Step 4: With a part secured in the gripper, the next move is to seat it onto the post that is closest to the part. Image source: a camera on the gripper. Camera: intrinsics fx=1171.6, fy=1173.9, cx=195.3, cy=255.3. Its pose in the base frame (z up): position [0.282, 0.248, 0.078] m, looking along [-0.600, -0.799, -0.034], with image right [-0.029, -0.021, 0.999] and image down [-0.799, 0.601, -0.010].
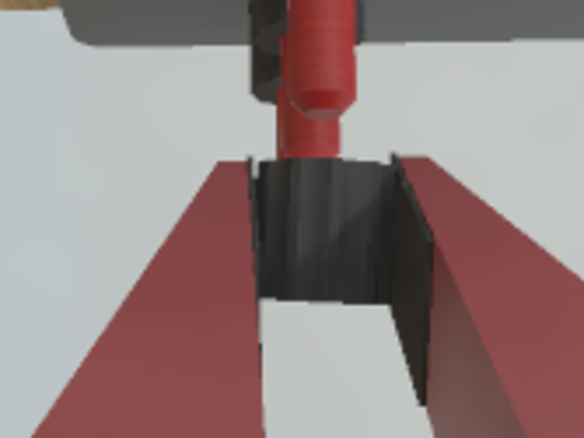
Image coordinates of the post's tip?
(323, 114)
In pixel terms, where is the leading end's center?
(327, 165)
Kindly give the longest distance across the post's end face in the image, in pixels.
38 px
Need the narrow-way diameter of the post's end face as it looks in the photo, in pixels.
12 px
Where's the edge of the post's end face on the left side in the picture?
(304, 114)
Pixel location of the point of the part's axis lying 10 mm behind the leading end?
(322, 258)
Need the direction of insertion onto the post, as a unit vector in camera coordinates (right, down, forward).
[0.00, -0.98, 0.20]
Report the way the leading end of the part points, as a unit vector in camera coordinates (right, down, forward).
[0.05, -1.00, 0.02]
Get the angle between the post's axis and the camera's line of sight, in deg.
72 deg
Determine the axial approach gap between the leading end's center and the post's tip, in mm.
7 mm
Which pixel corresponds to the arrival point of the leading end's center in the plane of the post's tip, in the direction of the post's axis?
(325, 103)
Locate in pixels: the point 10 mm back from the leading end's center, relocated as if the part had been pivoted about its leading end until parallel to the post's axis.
(329, 256)
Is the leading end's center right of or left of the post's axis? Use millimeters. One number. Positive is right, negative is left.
0
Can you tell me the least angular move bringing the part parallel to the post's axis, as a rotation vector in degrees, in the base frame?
[2, 2, -10]
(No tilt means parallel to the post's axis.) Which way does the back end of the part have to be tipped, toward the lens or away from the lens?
Toward the lens
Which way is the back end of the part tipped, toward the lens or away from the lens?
Away from the lens
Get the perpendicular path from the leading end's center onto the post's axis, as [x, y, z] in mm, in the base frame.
[-2.7, -2.4, 0.1]
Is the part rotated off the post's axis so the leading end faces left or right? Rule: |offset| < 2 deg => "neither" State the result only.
right
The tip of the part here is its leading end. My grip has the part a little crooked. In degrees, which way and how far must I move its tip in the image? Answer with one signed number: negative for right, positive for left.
4°
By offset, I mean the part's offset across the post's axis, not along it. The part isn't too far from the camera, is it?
No, it isn't.
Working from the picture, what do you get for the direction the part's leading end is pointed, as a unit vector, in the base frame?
[0.79, -0.62, 0.06]
